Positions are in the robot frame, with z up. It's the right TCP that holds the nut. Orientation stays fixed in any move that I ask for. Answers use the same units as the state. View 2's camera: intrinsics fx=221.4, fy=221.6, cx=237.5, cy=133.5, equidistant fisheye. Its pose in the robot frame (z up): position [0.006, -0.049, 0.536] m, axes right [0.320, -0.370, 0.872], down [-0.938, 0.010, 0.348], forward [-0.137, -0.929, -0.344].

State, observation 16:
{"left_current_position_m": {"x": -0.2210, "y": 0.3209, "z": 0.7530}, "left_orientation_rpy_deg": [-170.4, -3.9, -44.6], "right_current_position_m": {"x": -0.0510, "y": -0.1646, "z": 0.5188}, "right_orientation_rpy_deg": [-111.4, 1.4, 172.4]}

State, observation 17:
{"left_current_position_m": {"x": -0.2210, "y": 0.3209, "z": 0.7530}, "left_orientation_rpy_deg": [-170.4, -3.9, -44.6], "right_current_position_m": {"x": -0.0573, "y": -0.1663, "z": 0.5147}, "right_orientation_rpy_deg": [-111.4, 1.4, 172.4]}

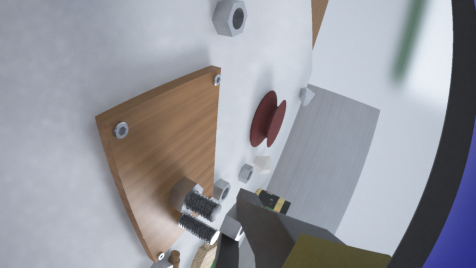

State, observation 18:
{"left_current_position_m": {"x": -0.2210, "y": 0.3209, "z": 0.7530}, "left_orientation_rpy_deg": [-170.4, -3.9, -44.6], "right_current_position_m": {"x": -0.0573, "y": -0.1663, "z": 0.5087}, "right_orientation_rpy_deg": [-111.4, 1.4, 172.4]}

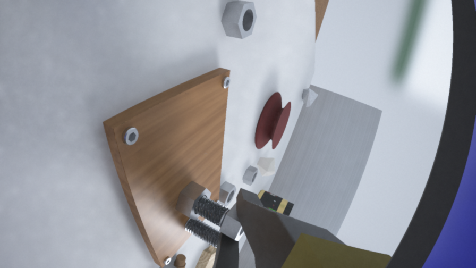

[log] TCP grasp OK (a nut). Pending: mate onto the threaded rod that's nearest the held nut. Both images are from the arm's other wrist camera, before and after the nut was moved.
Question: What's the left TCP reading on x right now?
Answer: -0.2210
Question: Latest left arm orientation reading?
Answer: [-170.4, -3.9, -44.6]
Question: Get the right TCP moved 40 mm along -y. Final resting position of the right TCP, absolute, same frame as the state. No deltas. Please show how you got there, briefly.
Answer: Now at {"x": -0.0573, "y": -0.1663, "z": 0.5087}
Move by {"x": 0.0000, "y": -0.0400, "z": 0.0000}
x: -0.0573 + 0.0000 = -0.0573
y: -0.1663 - 0.0400 = -0.2063
z: 0.5087 + 0.0000 = 0.5087
Answer: {"x": -0.0573, "y": -0.2063, "z": 0.5087}
